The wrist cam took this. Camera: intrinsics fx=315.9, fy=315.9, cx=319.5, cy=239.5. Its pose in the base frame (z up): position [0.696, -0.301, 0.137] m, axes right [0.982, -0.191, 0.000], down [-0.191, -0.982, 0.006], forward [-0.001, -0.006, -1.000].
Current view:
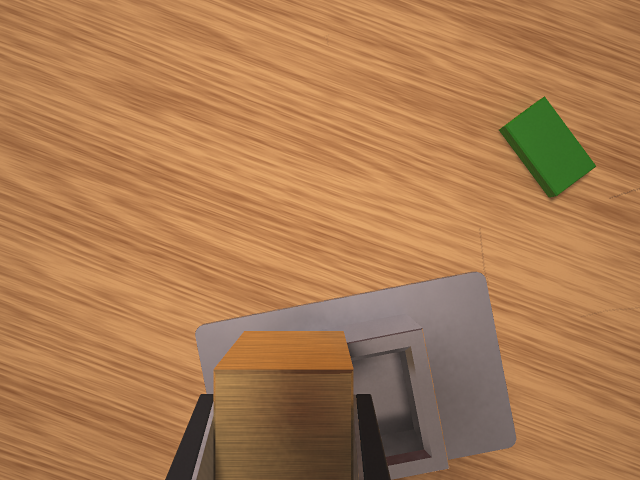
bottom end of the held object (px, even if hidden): (294, 379)
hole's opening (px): (365, 412)
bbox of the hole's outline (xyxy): [305, 352, 425, 472]
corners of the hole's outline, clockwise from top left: (305, 372), (406, 352), (425, 453), (325, 472)
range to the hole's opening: 13.3 cm
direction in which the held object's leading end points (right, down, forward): [0.00, -0.01, 1.00]
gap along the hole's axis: 3 mm
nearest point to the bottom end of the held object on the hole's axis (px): (367, 417)
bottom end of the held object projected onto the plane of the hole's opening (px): (294, 375)
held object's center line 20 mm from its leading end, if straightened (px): (288, 410)
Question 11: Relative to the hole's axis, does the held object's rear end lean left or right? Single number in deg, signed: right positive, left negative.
0
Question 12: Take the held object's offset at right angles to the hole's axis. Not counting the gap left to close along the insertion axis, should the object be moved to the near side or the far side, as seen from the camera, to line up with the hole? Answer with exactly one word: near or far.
far
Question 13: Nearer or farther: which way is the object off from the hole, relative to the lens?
Nearer
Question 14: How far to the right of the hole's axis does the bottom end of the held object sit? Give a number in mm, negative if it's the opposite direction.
-25
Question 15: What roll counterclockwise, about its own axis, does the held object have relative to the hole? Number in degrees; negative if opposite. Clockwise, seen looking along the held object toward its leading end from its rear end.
-11
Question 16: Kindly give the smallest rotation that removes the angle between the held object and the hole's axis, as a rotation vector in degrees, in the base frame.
[0, 0, 0]
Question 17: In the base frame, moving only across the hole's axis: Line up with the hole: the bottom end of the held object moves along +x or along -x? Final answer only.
+x
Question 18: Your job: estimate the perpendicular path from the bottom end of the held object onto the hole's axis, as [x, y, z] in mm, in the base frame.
[22.9, -18.3, 0.0]
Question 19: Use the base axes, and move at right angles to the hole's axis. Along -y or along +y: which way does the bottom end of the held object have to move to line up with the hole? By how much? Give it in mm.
18 mm -y
